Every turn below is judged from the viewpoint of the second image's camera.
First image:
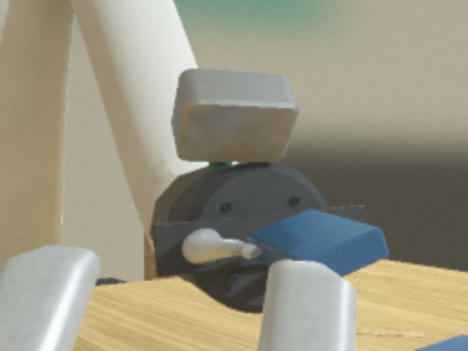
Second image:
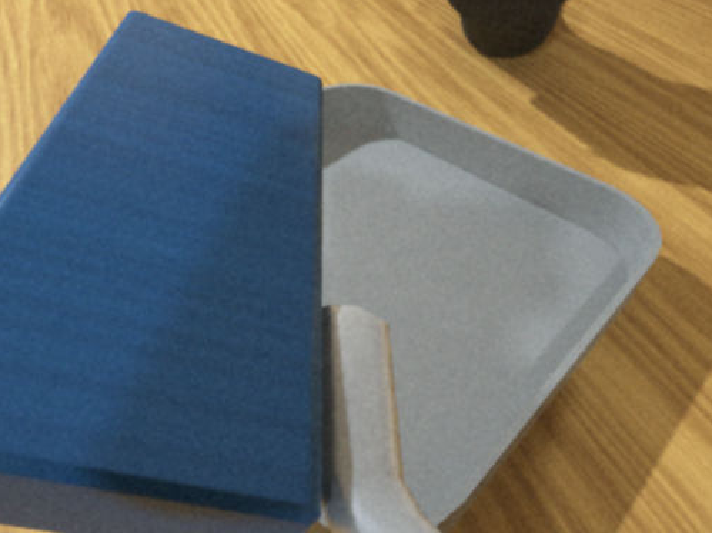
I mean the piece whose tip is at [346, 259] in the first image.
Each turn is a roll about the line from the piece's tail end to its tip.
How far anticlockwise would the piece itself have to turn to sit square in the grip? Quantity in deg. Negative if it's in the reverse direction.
16

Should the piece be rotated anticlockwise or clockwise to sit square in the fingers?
Anticlockwise

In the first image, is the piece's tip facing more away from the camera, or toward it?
Toward
